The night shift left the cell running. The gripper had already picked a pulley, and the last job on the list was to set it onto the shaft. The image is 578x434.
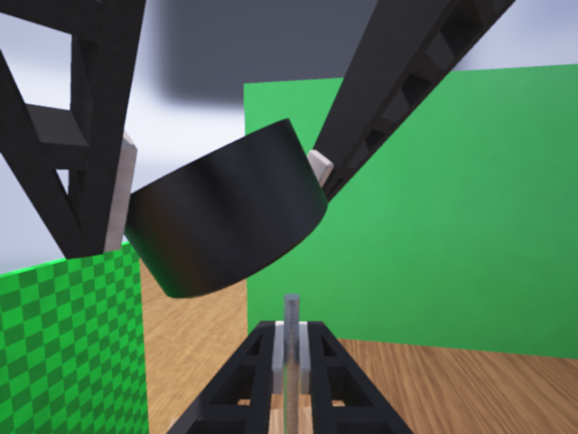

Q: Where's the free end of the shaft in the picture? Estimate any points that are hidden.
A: [291, 296]
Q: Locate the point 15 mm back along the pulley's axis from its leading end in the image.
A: [211, 176]
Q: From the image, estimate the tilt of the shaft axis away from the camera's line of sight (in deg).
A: 67.1°
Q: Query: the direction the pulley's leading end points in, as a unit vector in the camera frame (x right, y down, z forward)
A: [0.44, 0.86, 0.26]
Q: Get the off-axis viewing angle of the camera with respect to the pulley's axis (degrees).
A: 74.7°
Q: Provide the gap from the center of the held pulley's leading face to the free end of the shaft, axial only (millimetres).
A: 15 mm
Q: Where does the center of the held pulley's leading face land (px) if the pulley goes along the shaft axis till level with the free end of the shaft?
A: [249, 309]
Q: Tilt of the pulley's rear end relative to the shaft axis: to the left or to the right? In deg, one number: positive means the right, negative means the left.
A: -26.9
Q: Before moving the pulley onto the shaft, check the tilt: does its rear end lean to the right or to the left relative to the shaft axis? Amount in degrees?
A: Left, 26.9°
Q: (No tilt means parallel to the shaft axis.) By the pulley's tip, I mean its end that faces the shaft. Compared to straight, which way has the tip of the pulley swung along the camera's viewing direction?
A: Away from the camera
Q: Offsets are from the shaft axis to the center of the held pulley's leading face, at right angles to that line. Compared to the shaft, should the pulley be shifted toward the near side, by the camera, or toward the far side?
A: Toward the far side, 6 mm.
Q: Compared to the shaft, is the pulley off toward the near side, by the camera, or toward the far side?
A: Toward the near side, 6 mm.
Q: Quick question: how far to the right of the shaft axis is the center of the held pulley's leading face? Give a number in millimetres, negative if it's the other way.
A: -9
